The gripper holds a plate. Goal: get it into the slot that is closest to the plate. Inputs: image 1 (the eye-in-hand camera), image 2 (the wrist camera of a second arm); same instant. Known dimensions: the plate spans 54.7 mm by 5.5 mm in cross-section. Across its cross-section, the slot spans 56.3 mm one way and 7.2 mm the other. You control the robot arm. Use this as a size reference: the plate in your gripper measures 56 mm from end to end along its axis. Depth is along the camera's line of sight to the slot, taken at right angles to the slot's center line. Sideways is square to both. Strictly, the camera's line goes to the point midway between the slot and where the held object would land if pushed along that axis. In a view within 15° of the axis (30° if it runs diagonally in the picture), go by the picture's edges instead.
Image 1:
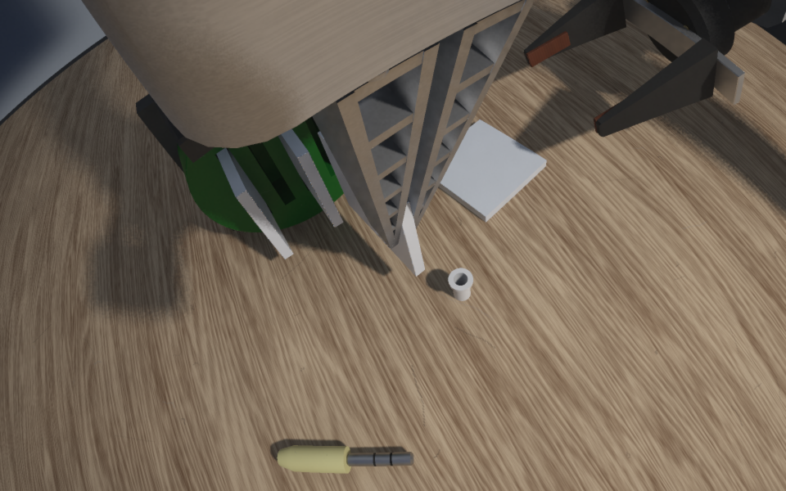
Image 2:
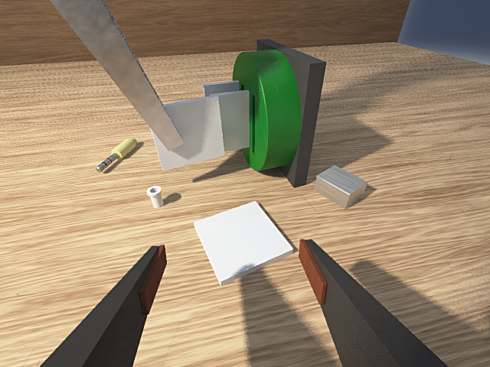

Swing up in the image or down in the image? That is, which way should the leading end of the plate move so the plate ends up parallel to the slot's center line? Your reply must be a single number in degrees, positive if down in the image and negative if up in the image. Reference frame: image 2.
+3.9

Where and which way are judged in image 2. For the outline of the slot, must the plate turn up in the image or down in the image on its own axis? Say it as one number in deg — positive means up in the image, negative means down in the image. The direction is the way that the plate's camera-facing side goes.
+0.2

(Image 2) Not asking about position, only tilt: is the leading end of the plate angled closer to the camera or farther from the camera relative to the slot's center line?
Farther

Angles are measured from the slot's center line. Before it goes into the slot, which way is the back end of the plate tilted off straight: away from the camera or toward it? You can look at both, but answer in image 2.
The back end is tilted 4.1° toward the camera.
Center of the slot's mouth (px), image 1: (321, 140)
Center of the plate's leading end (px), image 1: (339, 168)
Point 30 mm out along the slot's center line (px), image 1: (346, 171)
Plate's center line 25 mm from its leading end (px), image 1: (368, 198)
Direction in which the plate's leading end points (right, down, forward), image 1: [-0.60, -0.64, 0.48]
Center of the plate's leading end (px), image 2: (221, 127)
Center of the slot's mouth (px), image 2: (253, 127)
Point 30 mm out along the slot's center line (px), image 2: (220, 132)
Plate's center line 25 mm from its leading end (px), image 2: (192, 133)
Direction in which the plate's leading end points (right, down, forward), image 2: [0.92, -0.27, 0.28]
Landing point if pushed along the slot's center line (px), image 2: (252, 122)
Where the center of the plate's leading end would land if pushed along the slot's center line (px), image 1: (314, 138)
